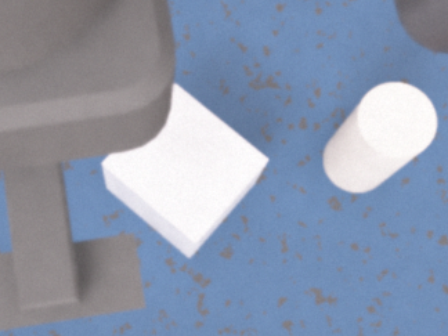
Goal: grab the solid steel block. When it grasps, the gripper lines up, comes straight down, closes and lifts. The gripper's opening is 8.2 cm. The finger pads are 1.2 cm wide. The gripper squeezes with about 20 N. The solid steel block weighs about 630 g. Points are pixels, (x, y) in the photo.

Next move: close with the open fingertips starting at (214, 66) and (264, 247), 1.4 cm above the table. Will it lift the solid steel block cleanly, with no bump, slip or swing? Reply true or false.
false
